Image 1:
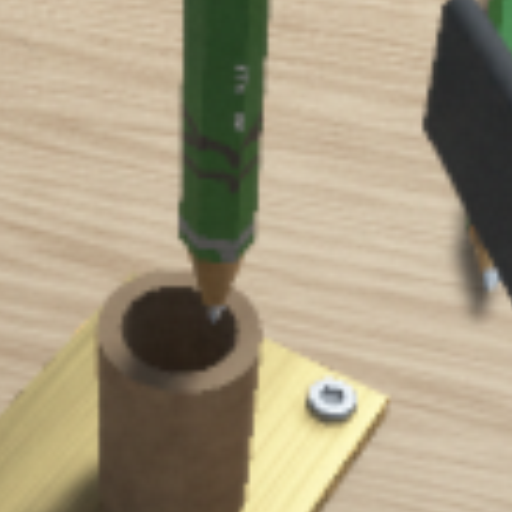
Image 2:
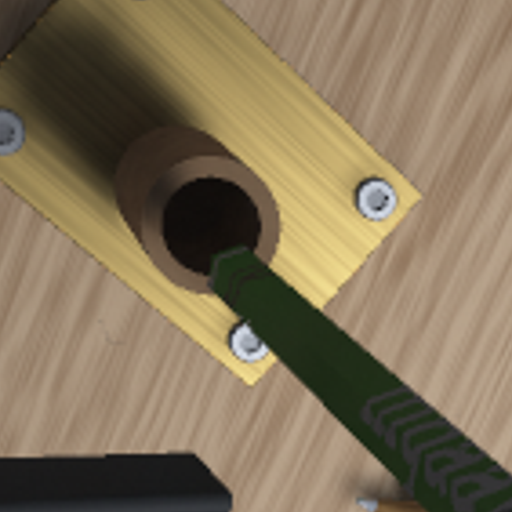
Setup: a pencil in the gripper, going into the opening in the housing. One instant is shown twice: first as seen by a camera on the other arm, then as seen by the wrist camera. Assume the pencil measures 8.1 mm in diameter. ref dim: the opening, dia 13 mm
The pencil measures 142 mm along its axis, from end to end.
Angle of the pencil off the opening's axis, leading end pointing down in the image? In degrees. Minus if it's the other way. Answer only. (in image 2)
0.4
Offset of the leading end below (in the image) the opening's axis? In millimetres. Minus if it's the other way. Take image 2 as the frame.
4
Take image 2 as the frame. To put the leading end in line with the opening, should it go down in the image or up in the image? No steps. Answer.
Up
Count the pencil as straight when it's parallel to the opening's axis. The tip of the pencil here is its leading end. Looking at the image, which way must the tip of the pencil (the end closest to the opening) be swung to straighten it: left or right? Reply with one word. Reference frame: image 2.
right
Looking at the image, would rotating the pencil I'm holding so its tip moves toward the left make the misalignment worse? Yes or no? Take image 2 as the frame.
Yes
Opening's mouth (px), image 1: (179, 328)
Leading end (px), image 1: (213, 319)
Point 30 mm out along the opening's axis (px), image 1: (189, 120)
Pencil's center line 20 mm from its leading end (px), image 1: (219, 182)
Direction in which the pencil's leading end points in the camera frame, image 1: [0.07, 0.80, 0.59]
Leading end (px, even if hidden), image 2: (217, 257)
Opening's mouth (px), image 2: (211, 226)
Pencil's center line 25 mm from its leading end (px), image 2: (260, 297)
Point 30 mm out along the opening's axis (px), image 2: (254, 275)
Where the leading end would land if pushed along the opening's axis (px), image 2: (217, 256)
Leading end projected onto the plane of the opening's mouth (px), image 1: (213, 320)
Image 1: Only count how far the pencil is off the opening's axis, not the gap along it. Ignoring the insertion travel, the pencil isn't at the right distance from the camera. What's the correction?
Bring it closer to the camera.
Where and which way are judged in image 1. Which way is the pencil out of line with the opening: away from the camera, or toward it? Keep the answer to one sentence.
It is out of line away from the camera.
